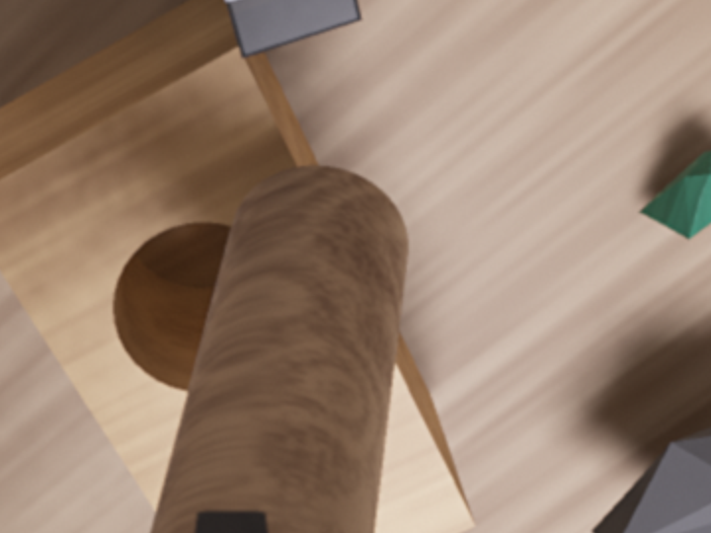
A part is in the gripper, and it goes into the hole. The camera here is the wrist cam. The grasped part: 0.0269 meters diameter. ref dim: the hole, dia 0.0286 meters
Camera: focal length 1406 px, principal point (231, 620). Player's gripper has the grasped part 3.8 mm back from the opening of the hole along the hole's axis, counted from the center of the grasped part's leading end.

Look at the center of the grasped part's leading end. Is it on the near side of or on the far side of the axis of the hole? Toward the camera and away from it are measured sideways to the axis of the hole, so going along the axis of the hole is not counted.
Near side

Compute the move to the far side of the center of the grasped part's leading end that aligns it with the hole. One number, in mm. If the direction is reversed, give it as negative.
10.1

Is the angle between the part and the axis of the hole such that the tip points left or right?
Right

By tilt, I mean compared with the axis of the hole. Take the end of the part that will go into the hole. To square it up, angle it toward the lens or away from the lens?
Away from the lens

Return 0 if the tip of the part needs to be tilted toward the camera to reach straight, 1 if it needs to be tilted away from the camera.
1

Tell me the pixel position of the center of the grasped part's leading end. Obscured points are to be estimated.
(320, 240)

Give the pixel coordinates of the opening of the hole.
(203, 310)

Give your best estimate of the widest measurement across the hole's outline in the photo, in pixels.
180

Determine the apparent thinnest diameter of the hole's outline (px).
170

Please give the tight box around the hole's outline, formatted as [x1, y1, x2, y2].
[113, 222, 292, 392]

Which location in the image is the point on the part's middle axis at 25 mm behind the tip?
(300, 342)

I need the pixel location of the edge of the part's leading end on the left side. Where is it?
(242, 241)

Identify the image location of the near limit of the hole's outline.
(189, 223)

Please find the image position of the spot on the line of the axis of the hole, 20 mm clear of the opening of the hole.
(204, 363)

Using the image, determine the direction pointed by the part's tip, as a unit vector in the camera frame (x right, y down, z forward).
[0.15, -0.75, 0.65]

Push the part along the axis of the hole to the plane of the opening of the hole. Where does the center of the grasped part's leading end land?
(318, 231)
